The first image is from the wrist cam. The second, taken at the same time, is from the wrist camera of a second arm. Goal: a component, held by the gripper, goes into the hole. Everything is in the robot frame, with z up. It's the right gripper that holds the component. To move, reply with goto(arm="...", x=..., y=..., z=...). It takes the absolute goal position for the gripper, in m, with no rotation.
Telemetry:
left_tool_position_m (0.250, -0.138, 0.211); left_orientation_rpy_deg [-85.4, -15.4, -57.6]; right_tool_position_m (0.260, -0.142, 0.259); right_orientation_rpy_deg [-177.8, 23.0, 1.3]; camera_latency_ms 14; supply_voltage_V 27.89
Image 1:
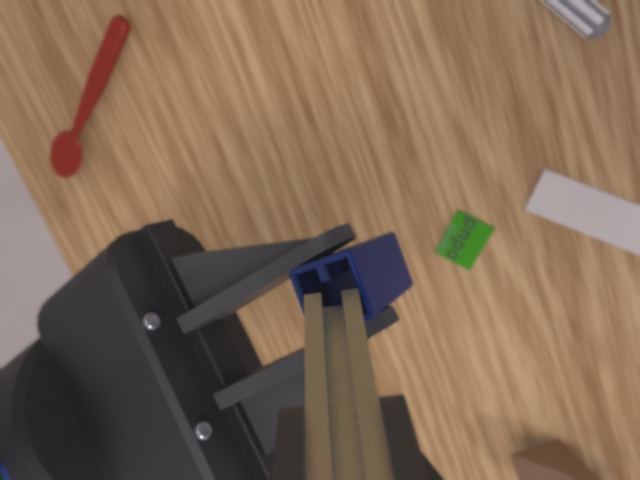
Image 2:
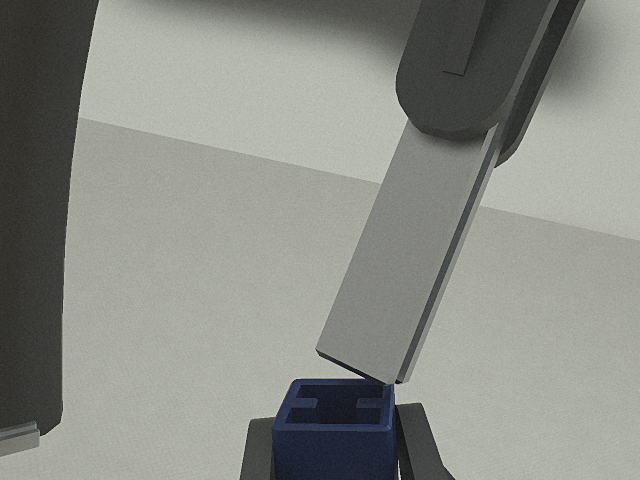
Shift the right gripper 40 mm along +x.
goto(arm="right", x=0.300, y=-0.142, z=0.259)
